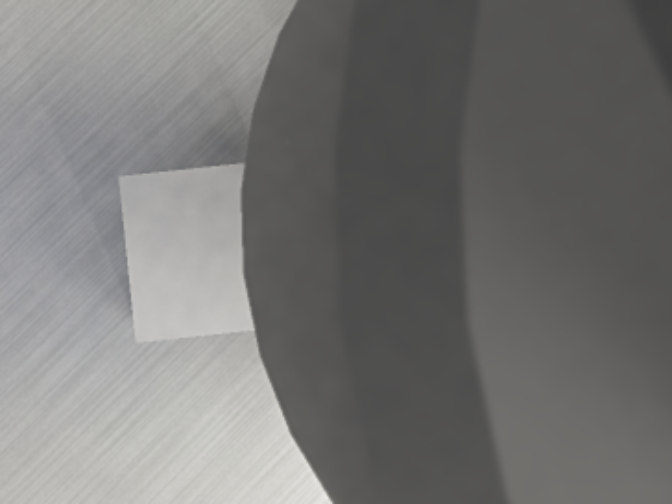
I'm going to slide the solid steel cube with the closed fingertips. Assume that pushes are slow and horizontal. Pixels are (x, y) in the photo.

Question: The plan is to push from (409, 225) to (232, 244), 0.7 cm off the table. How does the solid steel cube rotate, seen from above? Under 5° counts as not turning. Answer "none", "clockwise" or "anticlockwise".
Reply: none
